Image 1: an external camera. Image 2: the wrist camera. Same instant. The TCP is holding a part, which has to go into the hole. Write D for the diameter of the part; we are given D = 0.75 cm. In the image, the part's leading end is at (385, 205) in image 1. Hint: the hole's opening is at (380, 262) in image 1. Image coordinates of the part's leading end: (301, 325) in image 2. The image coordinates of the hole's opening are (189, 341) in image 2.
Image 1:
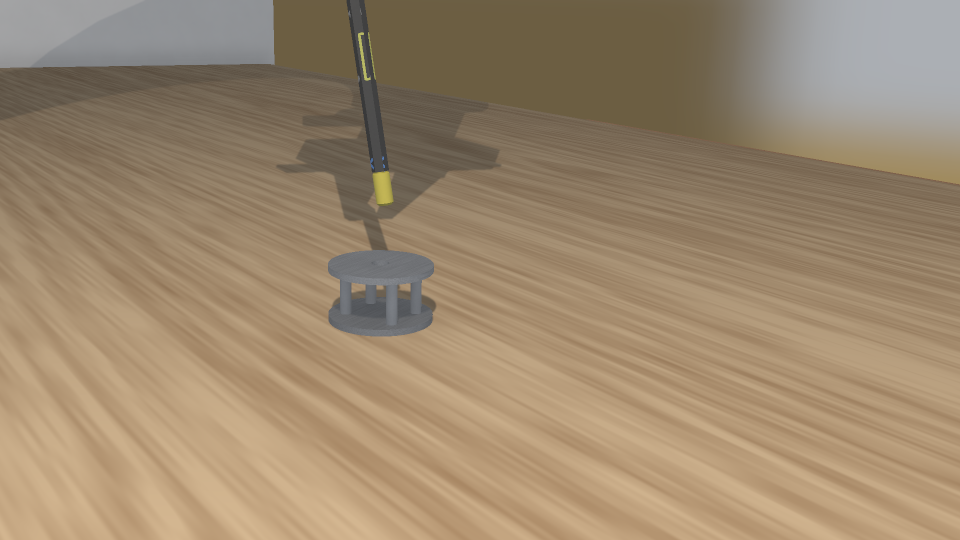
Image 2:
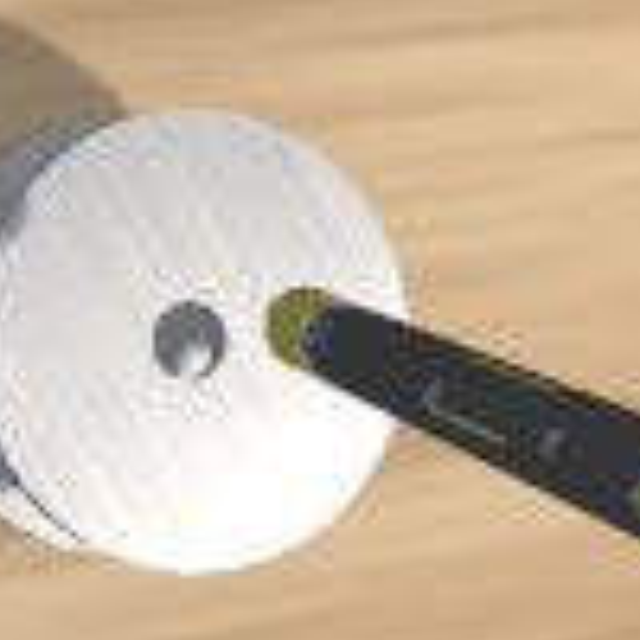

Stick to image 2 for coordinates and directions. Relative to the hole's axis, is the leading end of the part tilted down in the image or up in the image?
up

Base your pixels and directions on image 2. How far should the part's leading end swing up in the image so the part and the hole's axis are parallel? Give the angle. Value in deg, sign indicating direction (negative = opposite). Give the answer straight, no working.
-6

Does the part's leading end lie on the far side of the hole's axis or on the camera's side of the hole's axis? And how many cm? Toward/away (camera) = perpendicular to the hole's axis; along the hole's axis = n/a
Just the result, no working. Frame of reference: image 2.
far side, 0.06 cm

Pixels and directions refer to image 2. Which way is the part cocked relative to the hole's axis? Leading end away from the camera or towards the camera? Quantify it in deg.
away, 10°

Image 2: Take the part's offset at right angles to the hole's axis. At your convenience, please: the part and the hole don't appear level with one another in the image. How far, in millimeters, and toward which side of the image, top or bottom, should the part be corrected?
Toward the bottom, 2.0 mm

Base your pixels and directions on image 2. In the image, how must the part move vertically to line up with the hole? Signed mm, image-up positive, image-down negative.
-2.0 mm
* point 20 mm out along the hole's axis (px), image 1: (380, 219)
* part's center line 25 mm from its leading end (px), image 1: (377, 148)
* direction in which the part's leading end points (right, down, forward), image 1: [0.13, 0.98, 0.17]
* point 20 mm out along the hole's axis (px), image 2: (267, 345)
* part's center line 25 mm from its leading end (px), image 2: (371, 356)
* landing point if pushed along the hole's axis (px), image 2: (195, 322)
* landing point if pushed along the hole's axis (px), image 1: (384, 262)
